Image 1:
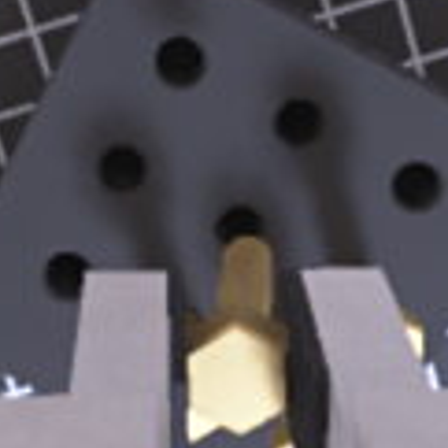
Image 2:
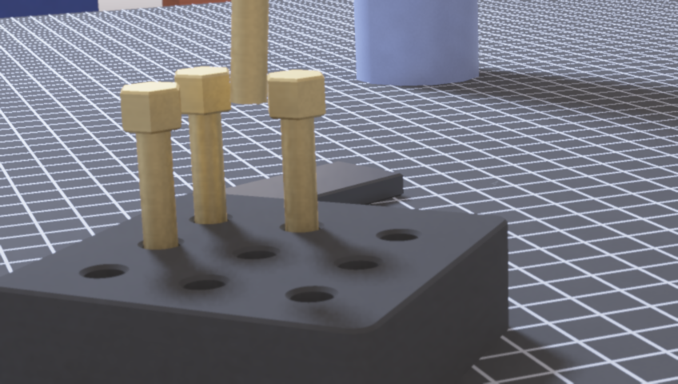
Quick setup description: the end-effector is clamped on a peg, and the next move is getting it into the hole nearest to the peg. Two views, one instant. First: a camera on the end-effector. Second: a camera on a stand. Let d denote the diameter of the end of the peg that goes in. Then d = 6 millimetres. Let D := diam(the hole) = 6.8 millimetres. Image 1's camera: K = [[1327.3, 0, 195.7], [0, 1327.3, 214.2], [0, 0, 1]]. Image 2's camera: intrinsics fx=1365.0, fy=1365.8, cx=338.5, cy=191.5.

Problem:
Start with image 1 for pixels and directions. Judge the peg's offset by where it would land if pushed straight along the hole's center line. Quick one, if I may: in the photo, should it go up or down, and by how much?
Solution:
Down, 3.0 mm
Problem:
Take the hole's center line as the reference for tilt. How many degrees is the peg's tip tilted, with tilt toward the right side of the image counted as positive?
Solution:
4°
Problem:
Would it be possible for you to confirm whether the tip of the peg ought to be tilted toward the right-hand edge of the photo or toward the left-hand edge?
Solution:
It ought to be tilted toward the left-hand edge.
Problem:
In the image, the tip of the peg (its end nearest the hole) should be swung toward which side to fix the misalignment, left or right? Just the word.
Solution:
left
